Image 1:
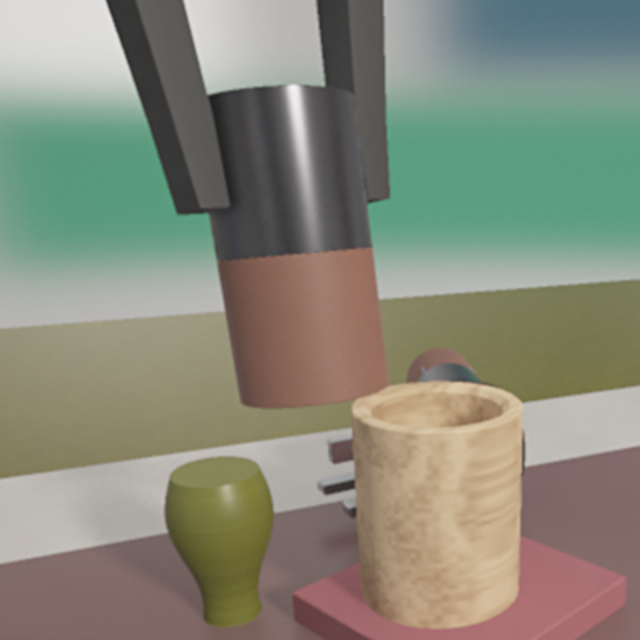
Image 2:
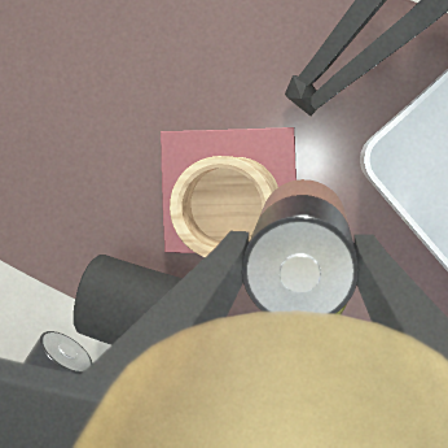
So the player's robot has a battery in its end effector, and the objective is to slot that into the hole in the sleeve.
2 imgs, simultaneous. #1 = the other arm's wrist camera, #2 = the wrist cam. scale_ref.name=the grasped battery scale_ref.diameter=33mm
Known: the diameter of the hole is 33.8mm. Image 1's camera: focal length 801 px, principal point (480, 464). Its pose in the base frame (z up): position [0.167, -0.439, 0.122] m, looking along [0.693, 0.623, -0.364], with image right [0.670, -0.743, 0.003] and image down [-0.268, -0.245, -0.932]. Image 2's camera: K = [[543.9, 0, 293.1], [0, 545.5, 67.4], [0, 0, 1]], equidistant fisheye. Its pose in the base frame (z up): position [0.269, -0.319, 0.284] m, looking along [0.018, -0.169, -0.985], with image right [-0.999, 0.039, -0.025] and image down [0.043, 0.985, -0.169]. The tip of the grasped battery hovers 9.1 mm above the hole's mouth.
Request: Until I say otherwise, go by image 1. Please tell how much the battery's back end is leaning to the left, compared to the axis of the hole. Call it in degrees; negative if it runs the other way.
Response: 4
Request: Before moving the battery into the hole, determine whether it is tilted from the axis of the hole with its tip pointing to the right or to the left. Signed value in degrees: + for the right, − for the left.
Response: 4
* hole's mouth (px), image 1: (437, 404)
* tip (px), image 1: (316, 393)
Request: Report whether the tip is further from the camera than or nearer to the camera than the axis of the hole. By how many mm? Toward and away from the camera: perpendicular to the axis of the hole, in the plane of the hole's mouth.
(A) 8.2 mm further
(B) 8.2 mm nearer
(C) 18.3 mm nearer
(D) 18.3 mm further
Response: C
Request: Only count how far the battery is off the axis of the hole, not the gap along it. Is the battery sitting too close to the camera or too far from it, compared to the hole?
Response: Too close
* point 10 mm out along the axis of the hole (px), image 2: (217, 211)
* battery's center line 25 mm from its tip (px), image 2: (302, 238)
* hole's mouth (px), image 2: (221, 208)
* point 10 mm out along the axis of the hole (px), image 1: (436, 365)
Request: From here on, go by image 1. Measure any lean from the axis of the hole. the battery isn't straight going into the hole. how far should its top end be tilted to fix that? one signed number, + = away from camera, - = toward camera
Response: -6°
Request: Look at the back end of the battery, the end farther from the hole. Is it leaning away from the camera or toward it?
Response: Away
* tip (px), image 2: (303, 220)
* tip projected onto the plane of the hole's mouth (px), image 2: (303, 218)
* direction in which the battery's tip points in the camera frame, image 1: [0.09, 0.96, 0.27]
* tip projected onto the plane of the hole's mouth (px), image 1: (318, 431)
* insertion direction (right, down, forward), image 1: [0.00, 0.93, 0.36]
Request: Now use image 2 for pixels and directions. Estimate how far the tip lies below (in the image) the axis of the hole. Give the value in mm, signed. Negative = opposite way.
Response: 3.4
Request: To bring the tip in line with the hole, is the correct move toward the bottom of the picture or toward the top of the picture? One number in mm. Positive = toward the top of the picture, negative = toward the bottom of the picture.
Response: 3.4
